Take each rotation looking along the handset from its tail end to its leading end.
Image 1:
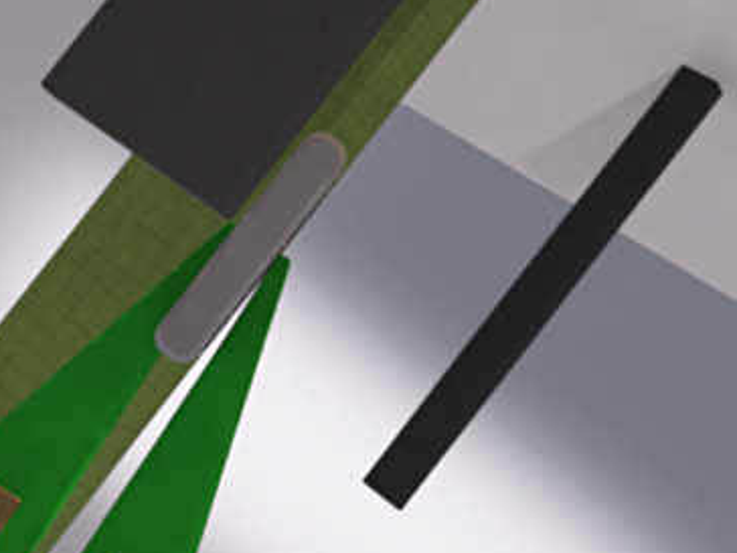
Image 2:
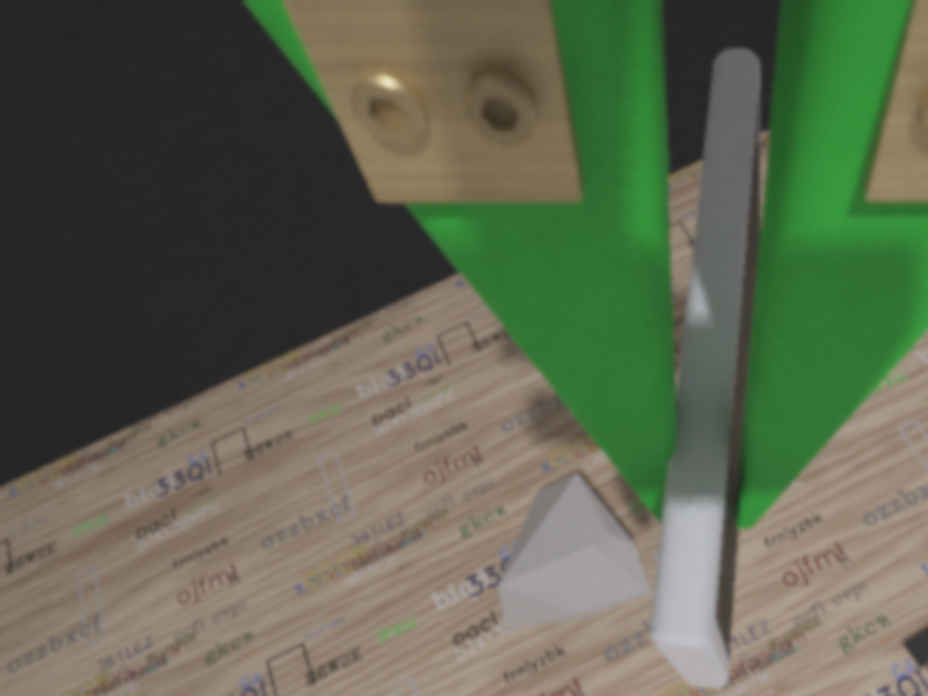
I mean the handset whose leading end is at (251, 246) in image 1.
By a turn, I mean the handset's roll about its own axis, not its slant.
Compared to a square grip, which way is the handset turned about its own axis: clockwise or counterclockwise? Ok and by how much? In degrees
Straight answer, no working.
5.4° counterclockwise
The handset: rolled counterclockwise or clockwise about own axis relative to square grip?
Counterclockwise
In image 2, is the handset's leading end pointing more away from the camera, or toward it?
Away
